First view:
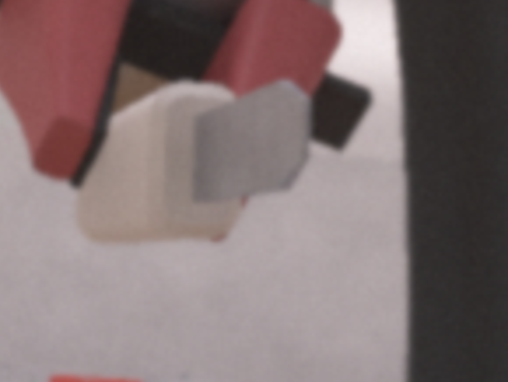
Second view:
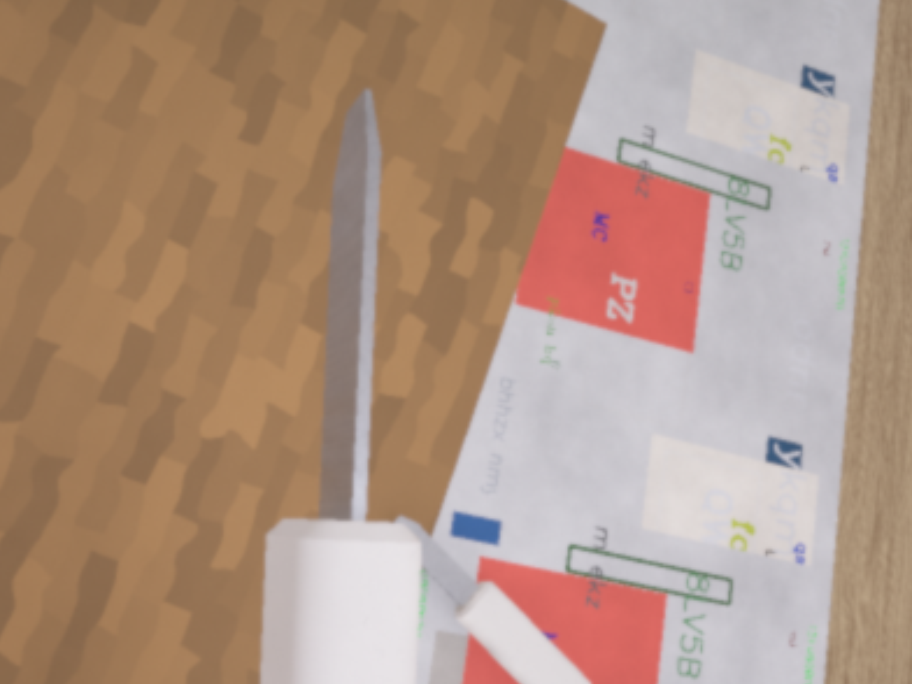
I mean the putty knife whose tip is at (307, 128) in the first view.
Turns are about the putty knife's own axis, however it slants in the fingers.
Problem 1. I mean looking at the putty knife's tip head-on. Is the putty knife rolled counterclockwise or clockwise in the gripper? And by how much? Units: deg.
Counterclockwise, 18.7 degrees

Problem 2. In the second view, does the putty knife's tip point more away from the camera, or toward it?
Away
